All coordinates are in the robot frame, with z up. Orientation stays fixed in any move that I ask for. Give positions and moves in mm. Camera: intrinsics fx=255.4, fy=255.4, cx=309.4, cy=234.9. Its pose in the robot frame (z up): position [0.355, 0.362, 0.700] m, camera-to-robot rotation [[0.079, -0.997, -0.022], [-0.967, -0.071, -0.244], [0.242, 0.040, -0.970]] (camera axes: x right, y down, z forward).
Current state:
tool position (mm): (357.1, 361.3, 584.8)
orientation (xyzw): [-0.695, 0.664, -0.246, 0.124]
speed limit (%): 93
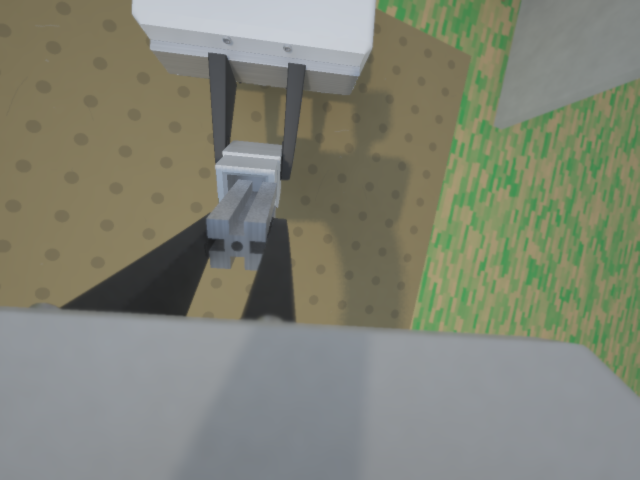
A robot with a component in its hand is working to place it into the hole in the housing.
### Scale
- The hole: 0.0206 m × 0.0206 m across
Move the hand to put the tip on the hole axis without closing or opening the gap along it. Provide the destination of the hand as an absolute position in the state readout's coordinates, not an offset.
(356.6, 368.2, 583.4)
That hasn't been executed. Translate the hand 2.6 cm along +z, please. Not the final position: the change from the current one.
(0.0, 0.0, 26.0)
